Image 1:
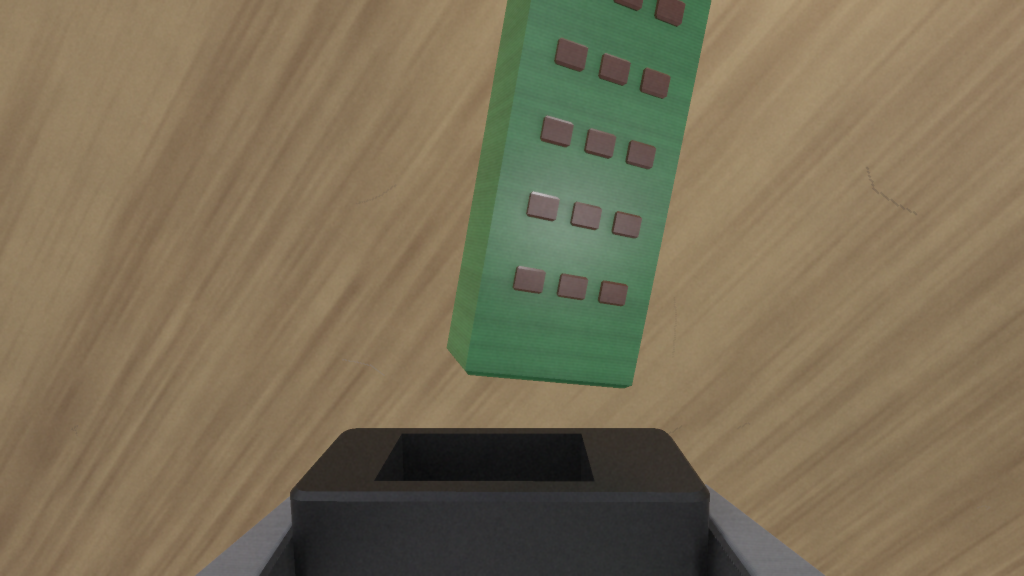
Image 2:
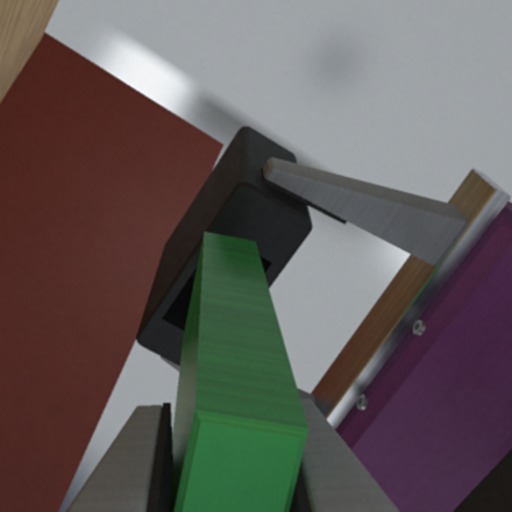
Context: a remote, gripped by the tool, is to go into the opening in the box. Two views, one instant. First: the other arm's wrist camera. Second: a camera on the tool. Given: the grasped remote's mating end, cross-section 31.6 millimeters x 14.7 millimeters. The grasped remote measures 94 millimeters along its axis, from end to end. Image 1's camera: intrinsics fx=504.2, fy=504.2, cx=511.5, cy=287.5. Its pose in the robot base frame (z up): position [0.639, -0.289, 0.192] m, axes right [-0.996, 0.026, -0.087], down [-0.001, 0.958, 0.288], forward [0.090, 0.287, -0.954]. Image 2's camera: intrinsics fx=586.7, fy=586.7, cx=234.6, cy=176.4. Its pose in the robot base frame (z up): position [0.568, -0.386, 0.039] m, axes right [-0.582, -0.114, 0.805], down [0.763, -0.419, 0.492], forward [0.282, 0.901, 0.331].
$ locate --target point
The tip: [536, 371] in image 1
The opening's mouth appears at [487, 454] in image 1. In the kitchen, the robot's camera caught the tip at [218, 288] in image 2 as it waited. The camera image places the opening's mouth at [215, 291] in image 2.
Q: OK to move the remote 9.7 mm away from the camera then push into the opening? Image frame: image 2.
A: No. Tilt the remote's tail end 3° left and 11° away from the camera, pivoting on its tip. Turn it 20° clockwise, as seen from its tail end. Then make that move, and guide it straight in.
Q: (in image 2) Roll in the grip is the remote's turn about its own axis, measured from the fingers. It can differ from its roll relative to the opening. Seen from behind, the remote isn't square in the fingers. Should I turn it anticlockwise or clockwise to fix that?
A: anticlockwise
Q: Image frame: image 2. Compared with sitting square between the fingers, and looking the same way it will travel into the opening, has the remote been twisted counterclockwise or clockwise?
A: clockwise
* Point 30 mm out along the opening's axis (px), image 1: [485, 291]
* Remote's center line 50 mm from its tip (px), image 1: [588, 98]
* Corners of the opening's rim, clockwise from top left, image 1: [401, 433], [581, 433], [594, 481], [373, 480]
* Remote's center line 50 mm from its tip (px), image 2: [221, 371]
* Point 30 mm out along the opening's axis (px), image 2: [209, 349]
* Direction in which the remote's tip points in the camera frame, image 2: [-0.04, -0.15, 0.99]
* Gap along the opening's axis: 14.5 mm
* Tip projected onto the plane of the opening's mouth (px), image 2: [221, 264]
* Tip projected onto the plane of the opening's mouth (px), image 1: [537, 446]
